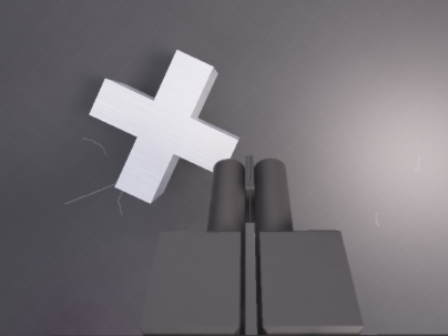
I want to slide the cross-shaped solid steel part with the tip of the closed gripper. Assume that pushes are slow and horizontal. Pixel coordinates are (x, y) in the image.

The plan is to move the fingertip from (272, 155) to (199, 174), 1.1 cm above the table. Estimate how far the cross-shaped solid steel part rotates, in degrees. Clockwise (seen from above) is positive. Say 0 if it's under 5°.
30
